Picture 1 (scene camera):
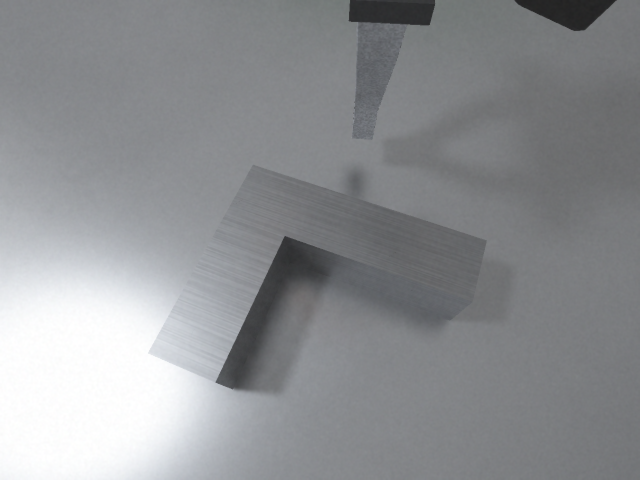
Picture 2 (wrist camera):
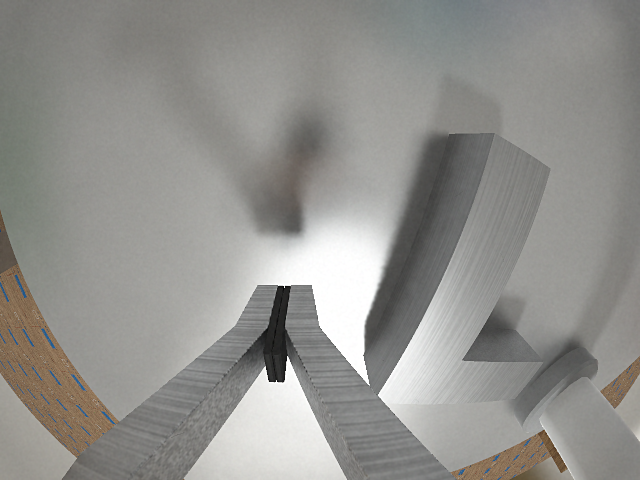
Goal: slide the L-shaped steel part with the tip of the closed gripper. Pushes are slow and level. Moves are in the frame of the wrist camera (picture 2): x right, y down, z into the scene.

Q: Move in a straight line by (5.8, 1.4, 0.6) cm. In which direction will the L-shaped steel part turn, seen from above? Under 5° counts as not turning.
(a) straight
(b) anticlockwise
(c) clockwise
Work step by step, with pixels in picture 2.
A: The push goes from (285, 298) to (444, 328).
In picture 2, it goes mostly right.
The center of mass is at (463, 318). Projected to the push's height, it's at (473, 331).
The push's line passes through the center of mass.
Pushing right, through the center of mass, slides it with almost no turn.
Answer: a

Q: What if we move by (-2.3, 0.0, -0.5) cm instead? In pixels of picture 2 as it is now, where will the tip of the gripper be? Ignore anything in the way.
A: (213, 299)

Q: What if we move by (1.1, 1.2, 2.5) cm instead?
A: (319, 313)

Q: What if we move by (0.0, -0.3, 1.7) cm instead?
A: (290, 281)

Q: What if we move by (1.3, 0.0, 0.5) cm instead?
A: (325, 295)

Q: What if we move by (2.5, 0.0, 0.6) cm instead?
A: (361, 294)
